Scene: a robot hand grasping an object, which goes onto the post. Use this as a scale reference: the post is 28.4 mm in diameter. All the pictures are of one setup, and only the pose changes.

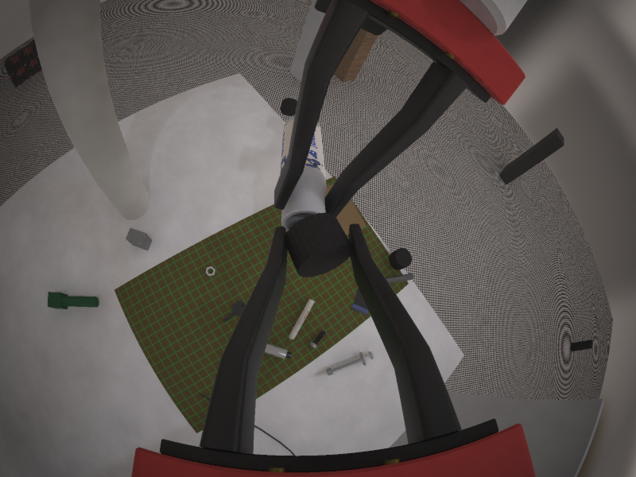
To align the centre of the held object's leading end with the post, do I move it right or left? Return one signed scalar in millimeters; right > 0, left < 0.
-4.3
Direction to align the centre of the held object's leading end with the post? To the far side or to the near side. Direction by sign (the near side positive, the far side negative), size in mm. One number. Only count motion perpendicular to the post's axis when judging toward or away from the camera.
-0.8
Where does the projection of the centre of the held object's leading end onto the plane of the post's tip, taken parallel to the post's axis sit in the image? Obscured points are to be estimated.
[310, 222]

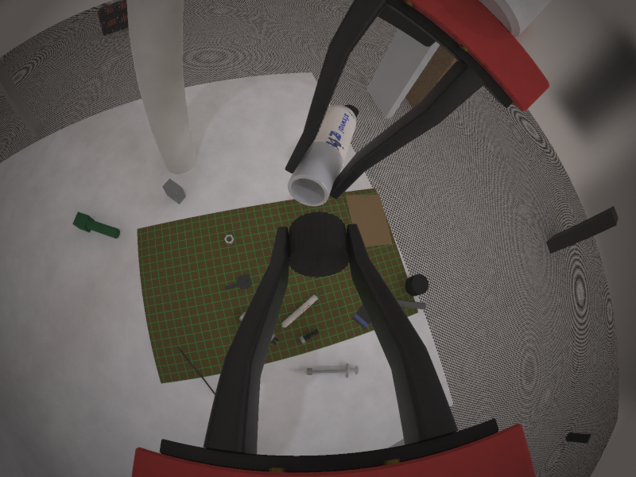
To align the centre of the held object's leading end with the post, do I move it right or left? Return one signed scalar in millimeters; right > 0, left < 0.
-14.8
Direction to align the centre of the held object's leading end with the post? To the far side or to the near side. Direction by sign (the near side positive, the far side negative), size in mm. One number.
4.6
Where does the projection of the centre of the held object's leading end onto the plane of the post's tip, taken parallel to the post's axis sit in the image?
[326, 204]

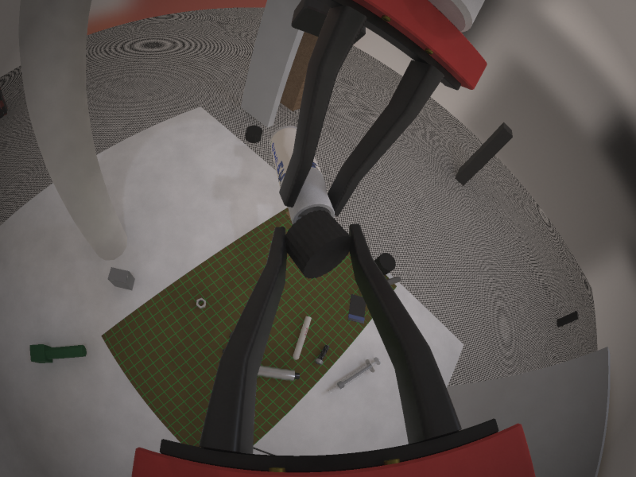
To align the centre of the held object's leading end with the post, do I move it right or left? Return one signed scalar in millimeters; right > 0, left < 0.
6.1
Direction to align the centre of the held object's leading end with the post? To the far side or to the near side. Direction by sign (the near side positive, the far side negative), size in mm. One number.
-1.5
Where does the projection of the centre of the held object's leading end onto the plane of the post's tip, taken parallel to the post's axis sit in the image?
[304, 220]

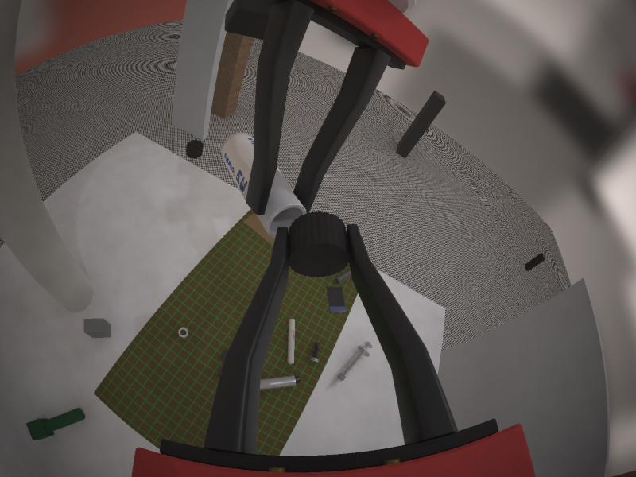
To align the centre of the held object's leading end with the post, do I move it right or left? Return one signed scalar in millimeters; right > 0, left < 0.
-12.0
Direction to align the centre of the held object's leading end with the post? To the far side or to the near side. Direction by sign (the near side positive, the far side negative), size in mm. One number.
6.3
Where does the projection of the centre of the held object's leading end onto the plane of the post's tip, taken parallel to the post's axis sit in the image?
[305, 216]

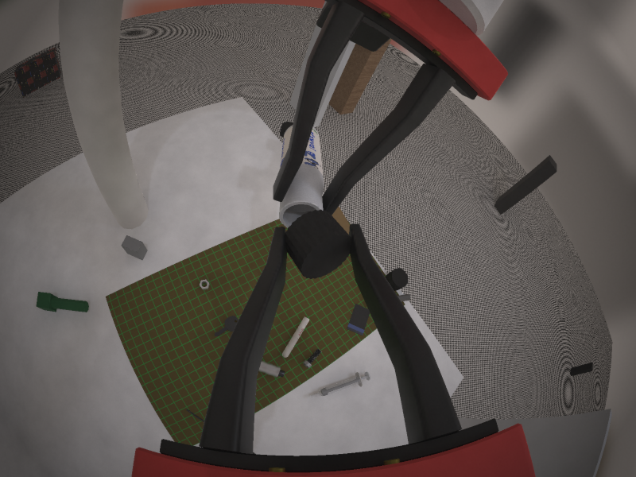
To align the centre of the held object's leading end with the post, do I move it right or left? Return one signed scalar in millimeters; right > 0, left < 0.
-4.5
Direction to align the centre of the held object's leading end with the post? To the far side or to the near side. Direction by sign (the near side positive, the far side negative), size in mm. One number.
2.5
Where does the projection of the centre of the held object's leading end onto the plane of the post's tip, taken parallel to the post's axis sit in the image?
[308, 219]

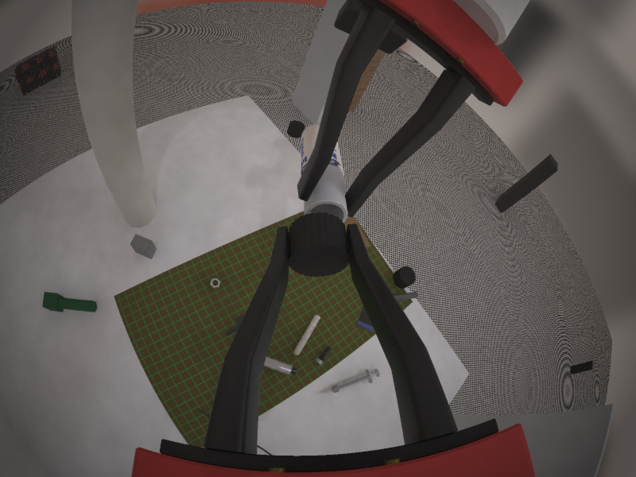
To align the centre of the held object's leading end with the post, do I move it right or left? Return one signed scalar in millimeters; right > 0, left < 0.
6.2
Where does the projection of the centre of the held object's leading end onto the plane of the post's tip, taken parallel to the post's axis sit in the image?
[316, 216]
